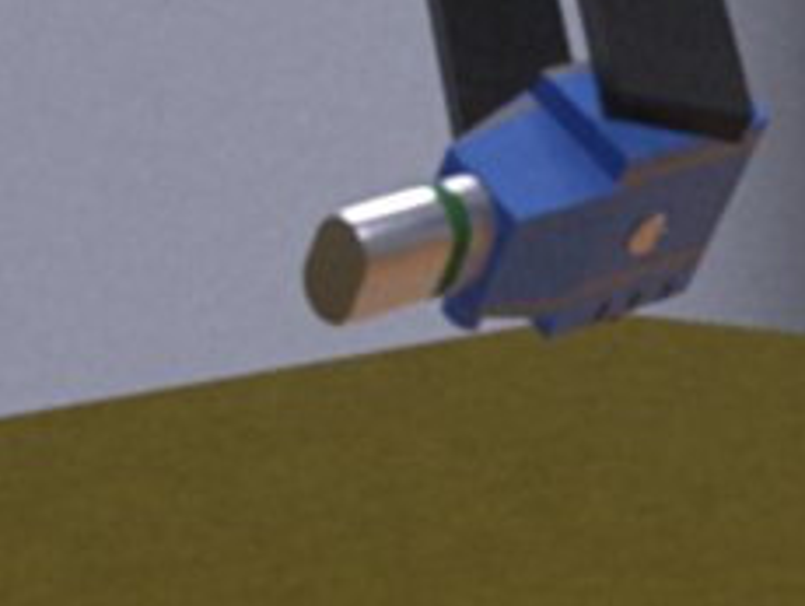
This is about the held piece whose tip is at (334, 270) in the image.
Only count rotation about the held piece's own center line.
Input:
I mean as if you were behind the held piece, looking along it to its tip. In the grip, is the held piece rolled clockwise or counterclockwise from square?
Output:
clockwise
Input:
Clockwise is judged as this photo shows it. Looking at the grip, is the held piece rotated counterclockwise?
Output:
yes
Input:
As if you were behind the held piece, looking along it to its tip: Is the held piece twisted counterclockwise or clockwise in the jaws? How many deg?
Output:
clockwise, 8°
